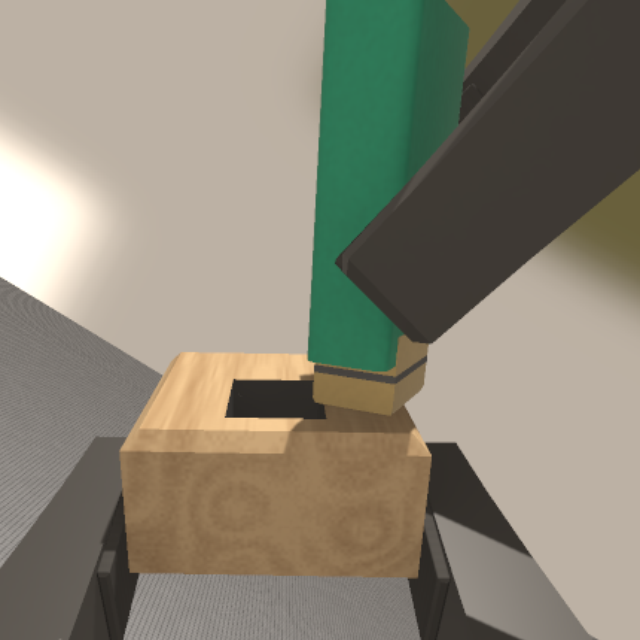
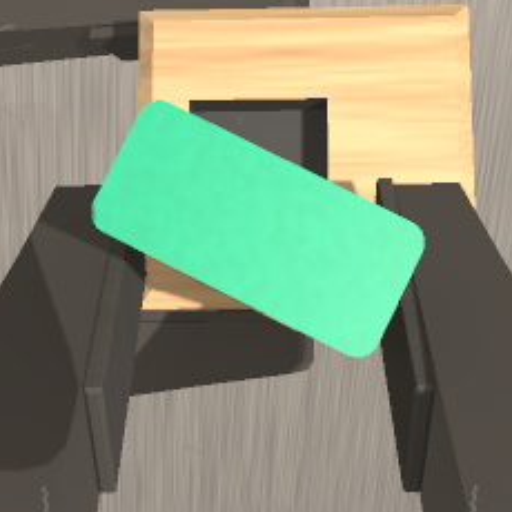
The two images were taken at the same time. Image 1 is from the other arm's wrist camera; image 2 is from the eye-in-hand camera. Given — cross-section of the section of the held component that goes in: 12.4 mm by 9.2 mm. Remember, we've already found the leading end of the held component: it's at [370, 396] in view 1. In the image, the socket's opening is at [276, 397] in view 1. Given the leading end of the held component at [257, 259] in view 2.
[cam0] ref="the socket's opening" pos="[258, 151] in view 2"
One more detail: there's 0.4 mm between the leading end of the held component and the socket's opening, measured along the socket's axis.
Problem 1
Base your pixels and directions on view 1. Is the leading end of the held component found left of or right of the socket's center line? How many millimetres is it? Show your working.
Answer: Tip at [370, 396], socket at [276, 397]
Gap along the axis ≈ 0.4 mm
Pushed straight in, it lands at [369, 399]
Its miss has a component of 93.9 px right
Scale that way ≈ 8.54 px/mm
Offset = 93.9 / 8.54 = 11.0 mm
Answer: right, 11.0 mm
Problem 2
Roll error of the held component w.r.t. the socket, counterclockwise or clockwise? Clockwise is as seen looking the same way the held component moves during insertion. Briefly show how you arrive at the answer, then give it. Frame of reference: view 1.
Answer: Across its tip, its midline runs from [335, 390] to [406, 402]
Matched to the socket, that would run from [332, 395] to [407, 397]
So it's rolled about 27° clockwise
Answer: clockwise
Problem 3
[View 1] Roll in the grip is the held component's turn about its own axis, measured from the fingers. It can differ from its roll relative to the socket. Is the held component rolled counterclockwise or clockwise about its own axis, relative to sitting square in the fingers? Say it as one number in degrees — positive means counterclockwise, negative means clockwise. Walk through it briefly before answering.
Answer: Across its tip, its midline runs from [335, 390] to [406, 402]
Square in the fingers, that would run from [332, 395] to [407, 397]
So it's rolled about 27° clockwise
Answer: -27
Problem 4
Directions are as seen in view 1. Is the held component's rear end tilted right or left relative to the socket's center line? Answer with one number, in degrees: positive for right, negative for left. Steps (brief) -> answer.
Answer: Tip at [370, 396]
30 mm back along its center line: [395, 109]
If it were straight, that would be at [391, 108]
The difference has a component of 4.9 px right
At about 10.08 px/mm, that's 4.9 / 10.08 = 0.5 mm
Its rear end leans asin(0.5 / 30) = 1° that way, so its tip points left
Answer: 1
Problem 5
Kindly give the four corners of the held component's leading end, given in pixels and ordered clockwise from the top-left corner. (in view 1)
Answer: [315, 402], [353, 379], [420, 390], [390, 415]
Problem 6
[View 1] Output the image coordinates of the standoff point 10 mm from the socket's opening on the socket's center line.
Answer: [277, 312]
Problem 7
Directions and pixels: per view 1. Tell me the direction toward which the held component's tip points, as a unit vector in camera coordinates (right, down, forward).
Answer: [-0.03, 0.93, 0.35]
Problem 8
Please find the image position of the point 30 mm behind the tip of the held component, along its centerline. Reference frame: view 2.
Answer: [257, 237]
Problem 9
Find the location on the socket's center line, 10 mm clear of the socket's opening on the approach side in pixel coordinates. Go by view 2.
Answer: [254, 132]
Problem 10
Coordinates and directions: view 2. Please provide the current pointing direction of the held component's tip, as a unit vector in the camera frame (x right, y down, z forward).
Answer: [0.01, 0.11, 0.99]
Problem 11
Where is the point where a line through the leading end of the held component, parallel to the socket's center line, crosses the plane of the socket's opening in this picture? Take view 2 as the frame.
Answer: [257, 260]
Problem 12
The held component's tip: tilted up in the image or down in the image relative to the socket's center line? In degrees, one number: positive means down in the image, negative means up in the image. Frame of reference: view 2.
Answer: -1
